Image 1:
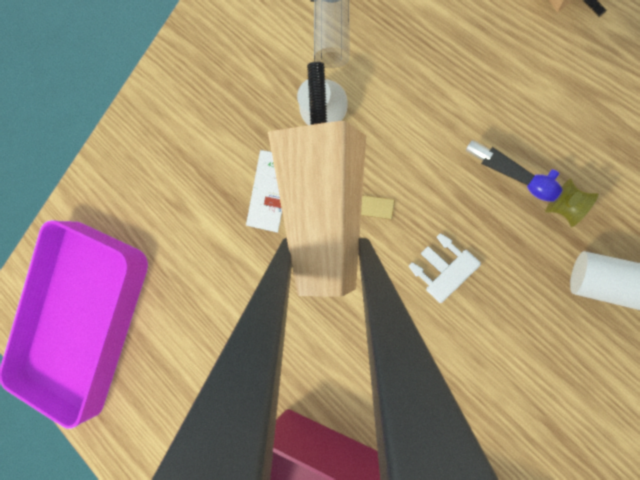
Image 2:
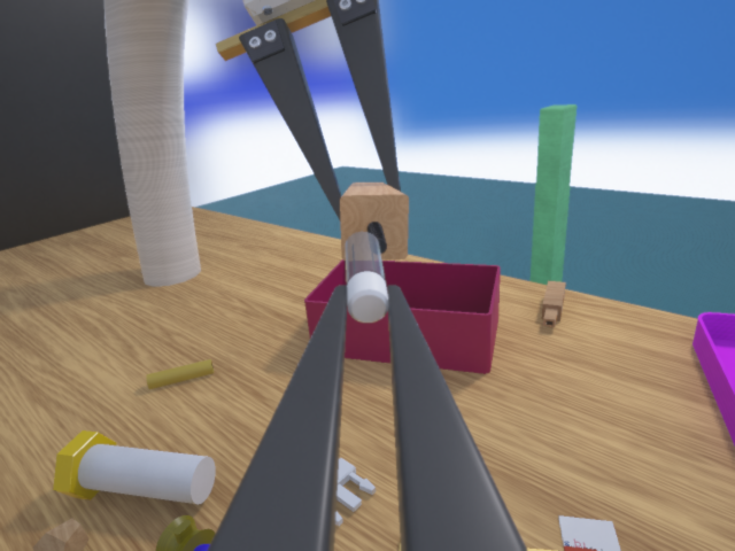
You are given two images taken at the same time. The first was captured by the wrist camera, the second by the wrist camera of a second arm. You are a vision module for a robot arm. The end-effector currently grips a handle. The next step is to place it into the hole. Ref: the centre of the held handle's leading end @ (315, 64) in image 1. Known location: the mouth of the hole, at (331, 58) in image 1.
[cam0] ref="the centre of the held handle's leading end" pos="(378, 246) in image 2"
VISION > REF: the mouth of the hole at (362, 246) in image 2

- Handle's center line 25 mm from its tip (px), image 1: (319, 141)
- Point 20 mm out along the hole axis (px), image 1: (331, 116)
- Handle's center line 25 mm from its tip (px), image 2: (374, 226)
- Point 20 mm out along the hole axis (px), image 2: (359, 220)
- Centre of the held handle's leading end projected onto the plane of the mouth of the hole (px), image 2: (378, 247)
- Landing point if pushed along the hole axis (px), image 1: (315, 62)
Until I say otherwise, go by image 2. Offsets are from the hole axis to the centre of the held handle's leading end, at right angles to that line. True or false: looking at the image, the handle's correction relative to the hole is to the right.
False
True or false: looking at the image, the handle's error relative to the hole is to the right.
True
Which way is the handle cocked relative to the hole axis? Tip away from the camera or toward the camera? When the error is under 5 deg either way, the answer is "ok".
Toward
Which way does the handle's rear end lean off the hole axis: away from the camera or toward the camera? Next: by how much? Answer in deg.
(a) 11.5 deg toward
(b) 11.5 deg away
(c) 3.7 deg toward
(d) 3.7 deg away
b
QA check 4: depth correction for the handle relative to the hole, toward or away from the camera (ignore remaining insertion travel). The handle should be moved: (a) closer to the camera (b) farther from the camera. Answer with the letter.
a
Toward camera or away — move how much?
1.3 mm toward the camera.
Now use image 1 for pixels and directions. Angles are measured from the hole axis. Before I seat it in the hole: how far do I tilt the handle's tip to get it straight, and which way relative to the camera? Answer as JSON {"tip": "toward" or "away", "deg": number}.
{"tip": "away", "deg": 11.0}
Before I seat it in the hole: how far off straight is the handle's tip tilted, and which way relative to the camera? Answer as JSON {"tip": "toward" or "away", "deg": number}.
{"tip": "toward", "deg": 11.0}
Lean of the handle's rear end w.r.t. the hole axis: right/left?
Right
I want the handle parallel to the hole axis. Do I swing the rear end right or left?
Left
